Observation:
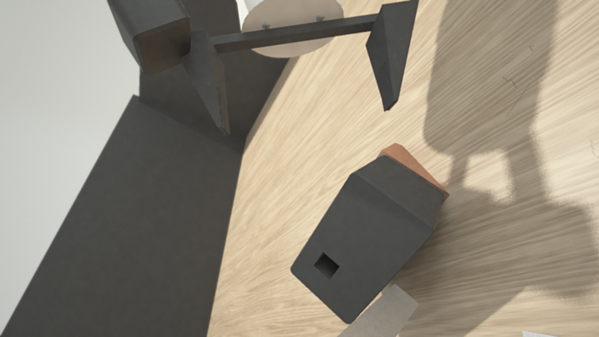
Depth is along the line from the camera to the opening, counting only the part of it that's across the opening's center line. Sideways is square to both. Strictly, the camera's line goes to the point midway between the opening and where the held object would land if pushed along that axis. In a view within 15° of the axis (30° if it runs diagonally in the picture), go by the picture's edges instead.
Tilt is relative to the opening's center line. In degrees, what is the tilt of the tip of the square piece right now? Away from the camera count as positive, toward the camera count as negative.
+9°

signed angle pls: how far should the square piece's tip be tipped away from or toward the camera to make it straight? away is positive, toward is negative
-9°

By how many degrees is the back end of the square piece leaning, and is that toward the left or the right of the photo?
11°, toward the left.

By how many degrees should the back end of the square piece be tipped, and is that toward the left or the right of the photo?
11°, toward the right.

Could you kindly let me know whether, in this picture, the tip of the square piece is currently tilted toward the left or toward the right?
The tip is tilted toward the right.

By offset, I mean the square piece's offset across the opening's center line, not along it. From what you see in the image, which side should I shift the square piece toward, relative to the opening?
The left

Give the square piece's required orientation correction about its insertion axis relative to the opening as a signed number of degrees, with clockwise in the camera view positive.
6°

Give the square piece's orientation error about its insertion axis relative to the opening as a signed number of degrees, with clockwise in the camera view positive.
-6°

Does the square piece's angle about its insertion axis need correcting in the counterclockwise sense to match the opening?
No.

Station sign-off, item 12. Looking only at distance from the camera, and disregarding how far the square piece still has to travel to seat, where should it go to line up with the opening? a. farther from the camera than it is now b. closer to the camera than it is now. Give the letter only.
a

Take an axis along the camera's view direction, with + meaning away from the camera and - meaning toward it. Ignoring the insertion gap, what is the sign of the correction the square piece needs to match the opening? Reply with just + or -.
+
